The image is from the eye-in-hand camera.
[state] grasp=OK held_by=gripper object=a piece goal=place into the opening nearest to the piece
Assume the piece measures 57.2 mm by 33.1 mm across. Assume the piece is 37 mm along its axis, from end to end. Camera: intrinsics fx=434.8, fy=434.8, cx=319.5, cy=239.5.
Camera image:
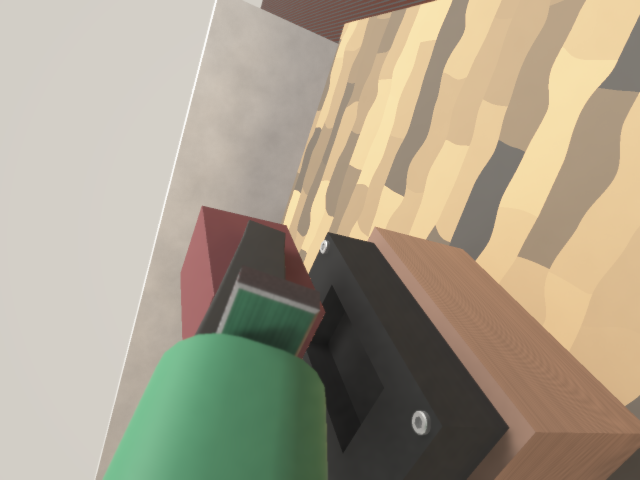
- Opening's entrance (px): (336, 360)
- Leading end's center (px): (288, 297)
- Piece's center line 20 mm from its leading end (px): (238, 289)
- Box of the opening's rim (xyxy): [303, 284, 384, 453]
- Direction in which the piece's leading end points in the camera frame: [0.88, 0.20, 0.43]
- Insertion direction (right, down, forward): [0.88, 0.20, 0.43]
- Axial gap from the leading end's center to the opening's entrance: 2.57 cm
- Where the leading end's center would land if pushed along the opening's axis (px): (344, 306)
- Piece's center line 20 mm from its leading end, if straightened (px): (238, 289)
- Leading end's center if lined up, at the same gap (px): (278, 355)

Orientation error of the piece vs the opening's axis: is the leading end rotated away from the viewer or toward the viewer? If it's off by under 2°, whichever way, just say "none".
none

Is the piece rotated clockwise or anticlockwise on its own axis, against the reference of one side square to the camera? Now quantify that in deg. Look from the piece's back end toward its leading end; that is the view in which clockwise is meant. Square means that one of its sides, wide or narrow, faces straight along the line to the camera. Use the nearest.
35° clockwise
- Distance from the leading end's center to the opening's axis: 2.22 cm
